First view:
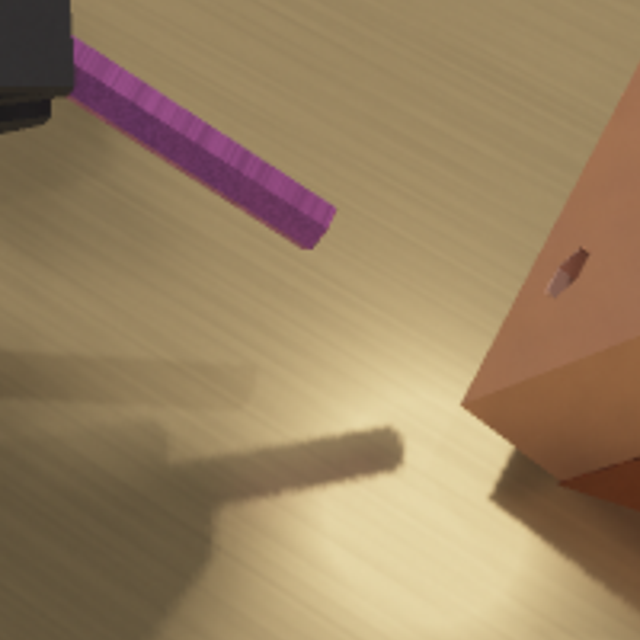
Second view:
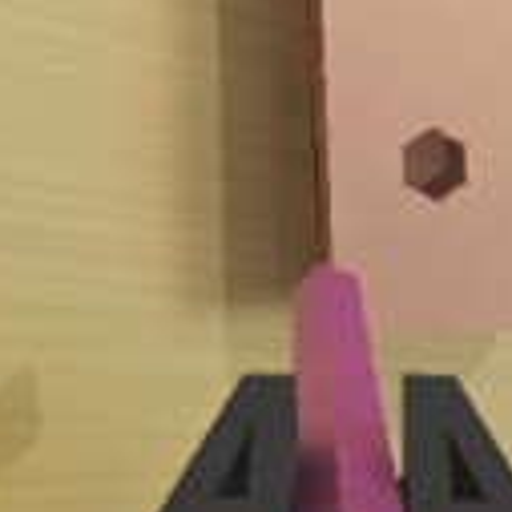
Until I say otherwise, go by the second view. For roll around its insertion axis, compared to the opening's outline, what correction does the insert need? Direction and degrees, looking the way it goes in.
Clockwise 11°
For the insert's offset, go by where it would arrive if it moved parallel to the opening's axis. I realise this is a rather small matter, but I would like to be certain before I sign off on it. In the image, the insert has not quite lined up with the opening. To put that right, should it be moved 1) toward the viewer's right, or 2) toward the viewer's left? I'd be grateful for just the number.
1
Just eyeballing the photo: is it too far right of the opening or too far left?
It's too far left.
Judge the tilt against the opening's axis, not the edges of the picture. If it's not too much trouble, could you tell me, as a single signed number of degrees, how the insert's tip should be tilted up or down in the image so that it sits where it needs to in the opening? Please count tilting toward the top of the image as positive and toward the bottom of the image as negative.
-3°
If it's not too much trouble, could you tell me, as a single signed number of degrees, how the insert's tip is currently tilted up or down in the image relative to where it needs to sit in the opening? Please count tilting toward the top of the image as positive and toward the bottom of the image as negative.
+3°
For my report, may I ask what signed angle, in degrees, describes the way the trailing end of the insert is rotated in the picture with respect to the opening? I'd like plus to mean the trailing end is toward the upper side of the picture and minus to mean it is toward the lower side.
-3°
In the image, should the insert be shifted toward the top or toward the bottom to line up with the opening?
Toward the top
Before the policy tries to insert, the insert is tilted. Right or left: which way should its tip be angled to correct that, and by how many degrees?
Left, 3 degrees
